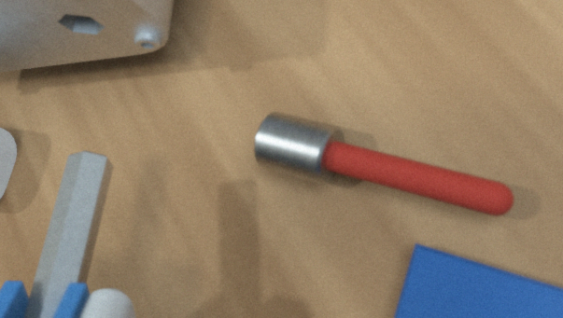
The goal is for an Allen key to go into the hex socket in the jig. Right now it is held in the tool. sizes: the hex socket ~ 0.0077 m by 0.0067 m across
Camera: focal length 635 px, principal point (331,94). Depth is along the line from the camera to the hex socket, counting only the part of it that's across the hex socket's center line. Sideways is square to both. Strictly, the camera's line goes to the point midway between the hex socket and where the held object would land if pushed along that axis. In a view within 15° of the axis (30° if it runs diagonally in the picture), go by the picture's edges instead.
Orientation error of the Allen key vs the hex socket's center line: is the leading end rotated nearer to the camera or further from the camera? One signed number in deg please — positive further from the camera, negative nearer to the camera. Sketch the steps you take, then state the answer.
If it were straight, the Allen key would be seen about 77° from end-on
It's seen about 69° from end-on
Its rear end leans 77 - 69 = 8° nearer to the camera, so its leading end points further from the camera
Answer: 8
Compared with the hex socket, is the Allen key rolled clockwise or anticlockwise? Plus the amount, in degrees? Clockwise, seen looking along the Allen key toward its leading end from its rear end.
clockwise, 19°
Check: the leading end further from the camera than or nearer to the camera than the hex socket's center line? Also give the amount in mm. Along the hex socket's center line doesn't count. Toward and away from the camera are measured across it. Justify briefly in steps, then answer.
Leading end at (91,158), hex socket at (81,24)
Gap along the axis ≈ 23.2 mm
Pushed straight in, it lands at (115,25)
Its miss has a component of 6.0 px nearer to the camera
Scale that way ≈ 2.48 px/mm
Offset = 6.0 / 2.48 = 2.4 mm
Answer: nearer, 2.4 mm
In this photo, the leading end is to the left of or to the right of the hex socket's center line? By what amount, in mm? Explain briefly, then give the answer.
Leading end at (91,158), hex socket at (81,24)
Gap along the axis ≈ 23.2 mm
Pushed straight in, it lands at (115,25)
Its miss has a component of 33.2 px to the right
Scale that way ≈ 6.35 px/mm
Offset = 33.2 / 6.35 = 5.2 mm
Answer: right, 5.2 mm
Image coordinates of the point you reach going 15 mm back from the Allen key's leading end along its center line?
(67,254)
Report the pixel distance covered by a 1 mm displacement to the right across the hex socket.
6.4
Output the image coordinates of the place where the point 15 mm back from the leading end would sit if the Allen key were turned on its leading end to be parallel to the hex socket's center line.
(74,257)
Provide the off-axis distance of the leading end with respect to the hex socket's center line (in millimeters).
5.8 mm
